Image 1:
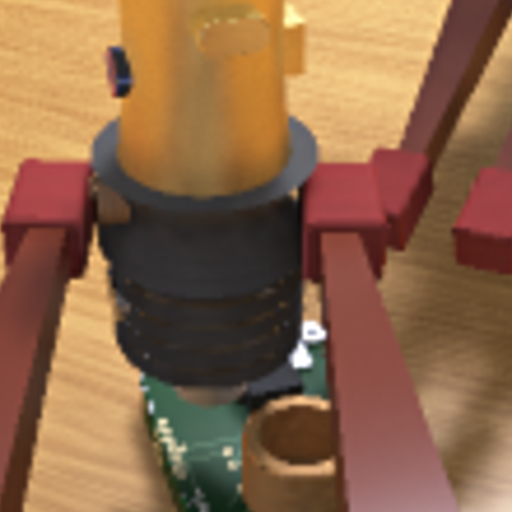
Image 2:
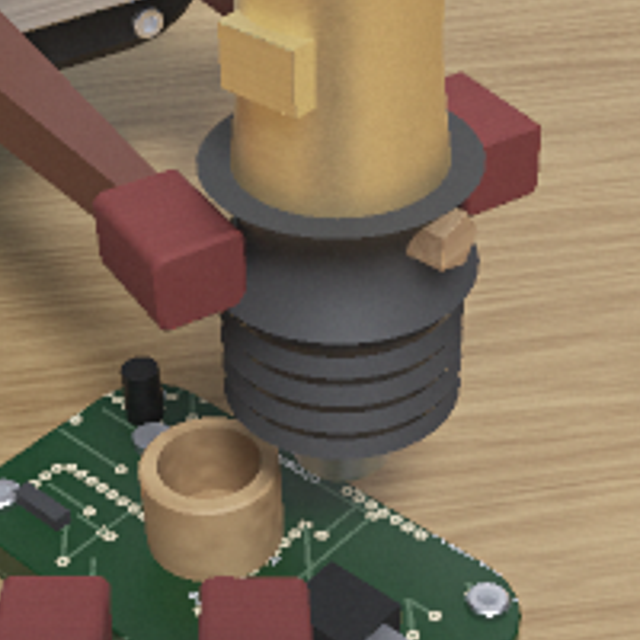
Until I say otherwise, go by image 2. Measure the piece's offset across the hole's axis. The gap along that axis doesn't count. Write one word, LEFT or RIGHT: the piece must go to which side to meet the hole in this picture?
LEFT
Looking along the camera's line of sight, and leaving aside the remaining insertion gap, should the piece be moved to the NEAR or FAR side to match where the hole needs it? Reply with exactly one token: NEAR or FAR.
FAR
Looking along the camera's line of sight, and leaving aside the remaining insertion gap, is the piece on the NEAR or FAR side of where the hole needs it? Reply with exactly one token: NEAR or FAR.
NEAR
